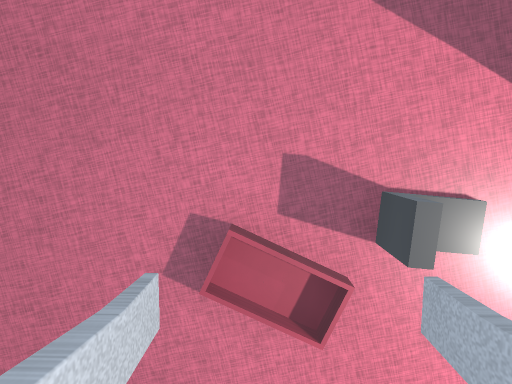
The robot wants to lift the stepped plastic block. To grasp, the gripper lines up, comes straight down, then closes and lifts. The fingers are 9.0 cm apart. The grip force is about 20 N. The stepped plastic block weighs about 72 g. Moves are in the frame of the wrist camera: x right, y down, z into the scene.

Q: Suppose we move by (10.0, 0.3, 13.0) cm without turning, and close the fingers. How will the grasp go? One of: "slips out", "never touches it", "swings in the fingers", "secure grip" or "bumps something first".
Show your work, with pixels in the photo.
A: Open fingertips: (346, 246) and (469, 248)
Their height above the table: 4.0 cm
Way in: clear.
The fingers overlap it by 2.4 cm from their tips.
Width at the pads: 1.7 cm
Once gripped, the pads press on it head-on.
Weight: about 72 g
Center of mass: (419, 224), 2.2 cm horizontally from the middle of where it's gripped
The pads can hold that.
Answer: secure grip
